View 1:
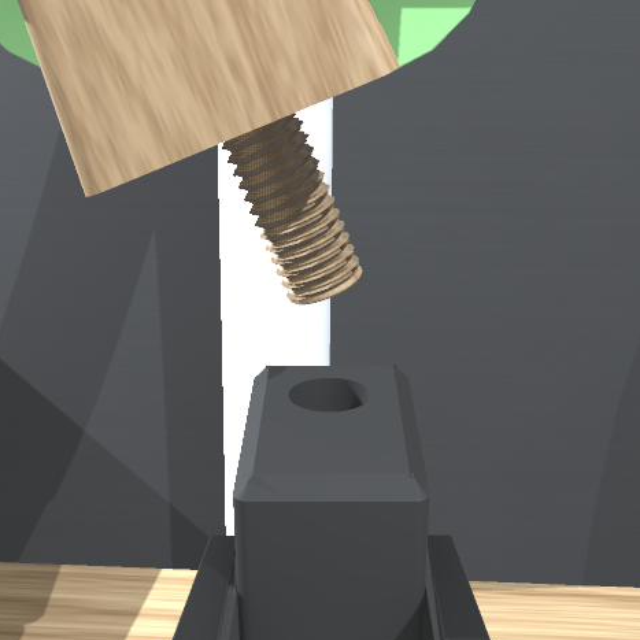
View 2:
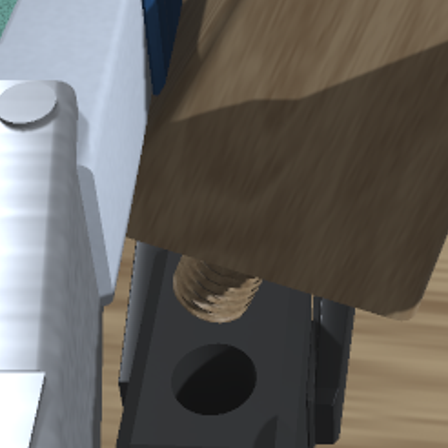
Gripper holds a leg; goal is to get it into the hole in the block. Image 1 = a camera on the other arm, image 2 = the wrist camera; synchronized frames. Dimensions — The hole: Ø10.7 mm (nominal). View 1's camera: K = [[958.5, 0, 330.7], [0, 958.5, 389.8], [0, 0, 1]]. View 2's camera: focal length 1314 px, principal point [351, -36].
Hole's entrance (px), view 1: [329, 394]
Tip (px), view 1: [326, 286]
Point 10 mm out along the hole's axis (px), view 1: [329, 321]
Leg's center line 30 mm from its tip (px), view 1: [224, 45]
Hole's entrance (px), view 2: [214, 378]
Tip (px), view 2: [210, 290]
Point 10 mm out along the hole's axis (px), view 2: [209, 326]
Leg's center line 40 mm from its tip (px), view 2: [332, 48]
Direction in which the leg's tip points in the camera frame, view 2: [-0.37, 0.76, 0.54]
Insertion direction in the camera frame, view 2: [0.00, 0.81, 0.59]
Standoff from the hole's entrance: 15.1 mm
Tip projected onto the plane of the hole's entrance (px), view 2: [218, 369]
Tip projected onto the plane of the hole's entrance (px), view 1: [326, 398]

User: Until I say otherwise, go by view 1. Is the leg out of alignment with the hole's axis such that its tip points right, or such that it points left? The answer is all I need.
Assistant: Right

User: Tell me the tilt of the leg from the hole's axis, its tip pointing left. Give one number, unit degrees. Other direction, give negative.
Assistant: -22

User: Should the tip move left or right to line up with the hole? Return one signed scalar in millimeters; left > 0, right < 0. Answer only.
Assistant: -0.4

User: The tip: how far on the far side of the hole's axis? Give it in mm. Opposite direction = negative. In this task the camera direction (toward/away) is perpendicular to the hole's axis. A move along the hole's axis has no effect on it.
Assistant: -1.3

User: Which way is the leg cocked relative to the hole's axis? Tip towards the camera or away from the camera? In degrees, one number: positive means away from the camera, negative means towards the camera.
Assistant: 1
